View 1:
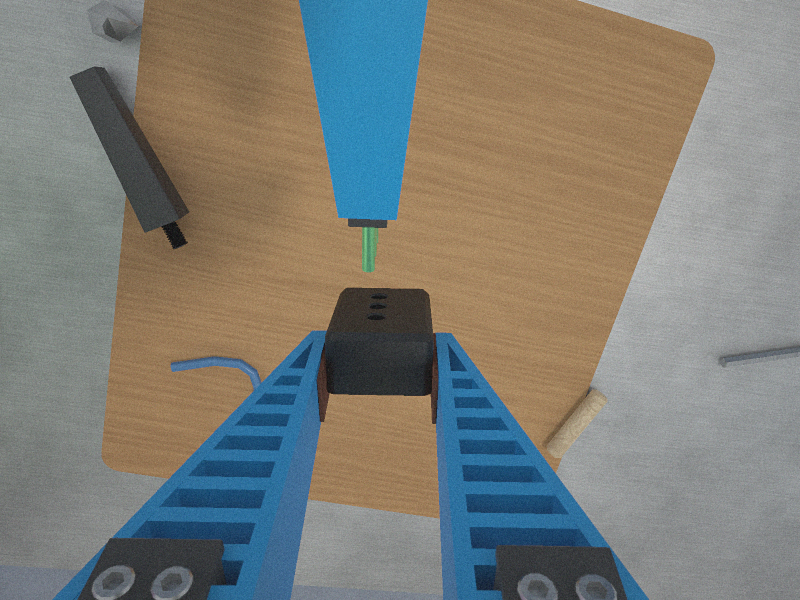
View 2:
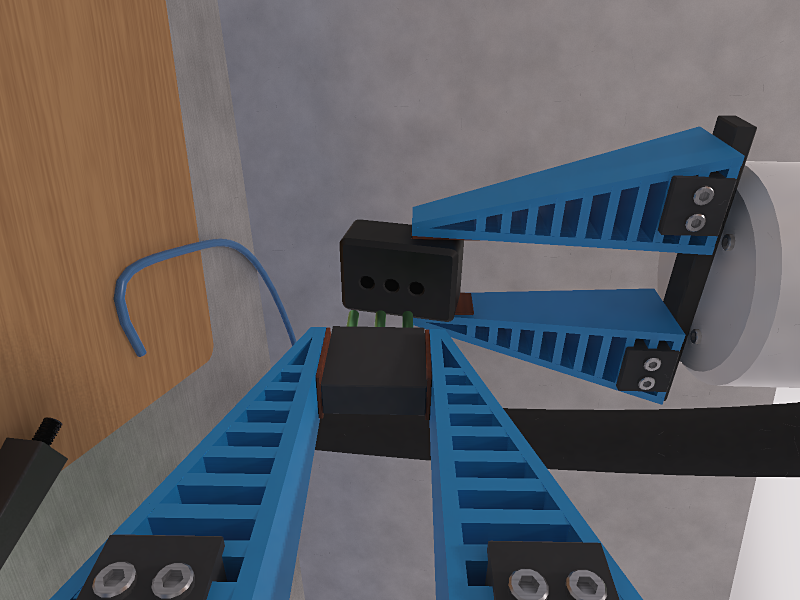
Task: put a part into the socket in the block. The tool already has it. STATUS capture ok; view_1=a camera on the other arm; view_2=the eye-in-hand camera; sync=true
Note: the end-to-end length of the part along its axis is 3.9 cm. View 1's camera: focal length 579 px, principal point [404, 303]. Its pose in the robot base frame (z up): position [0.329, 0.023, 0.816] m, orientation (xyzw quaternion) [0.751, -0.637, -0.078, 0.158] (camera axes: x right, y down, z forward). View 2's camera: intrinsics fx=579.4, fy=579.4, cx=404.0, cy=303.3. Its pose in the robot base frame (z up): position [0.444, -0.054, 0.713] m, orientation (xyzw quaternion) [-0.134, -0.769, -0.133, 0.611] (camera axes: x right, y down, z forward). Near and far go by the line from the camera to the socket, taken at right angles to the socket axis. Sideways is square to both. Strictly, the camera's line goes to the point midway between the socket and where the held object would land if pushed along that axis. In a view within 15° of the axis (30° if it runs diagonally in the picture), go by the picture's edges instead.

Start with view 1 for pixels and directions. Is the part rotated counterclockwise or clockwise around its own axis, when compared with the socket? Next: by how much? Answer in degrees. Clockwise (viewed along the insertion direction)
0 deg
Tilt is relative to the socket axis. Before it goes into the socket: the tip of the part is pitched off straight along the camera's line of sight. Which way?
Away from the lens
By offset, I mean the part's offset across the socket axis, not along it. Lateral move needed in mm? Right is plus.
1.8 mm
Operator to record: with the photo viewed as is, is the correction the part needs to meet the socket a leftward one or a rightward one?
Rightward
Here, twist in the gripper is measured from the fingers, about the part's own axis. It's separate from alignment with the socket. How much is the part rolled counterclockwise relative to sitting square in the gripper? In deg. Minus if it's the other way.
0
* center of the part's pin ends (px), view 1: [370, 255]
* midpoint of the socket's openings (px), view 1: [377, 305]
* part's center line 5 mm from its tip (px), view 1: [370, 237]
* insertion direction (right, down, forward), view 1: [-0.02, 0.94, 0.34]
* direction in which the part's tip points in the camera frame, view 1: [-0.04, 0.85, 0.52]
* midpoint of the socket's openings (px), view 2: [391, 286]
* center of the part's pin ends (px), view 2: [380, 314]
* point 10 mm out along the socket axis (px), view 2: [383, 302]
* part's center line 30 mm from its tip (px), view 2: [375, 377]
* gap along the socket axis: 14.1 mm
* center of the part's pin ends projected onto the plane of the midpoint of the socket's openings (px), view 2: [391, 291]
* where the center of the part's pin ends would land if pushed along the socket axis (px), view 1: [370, 305]
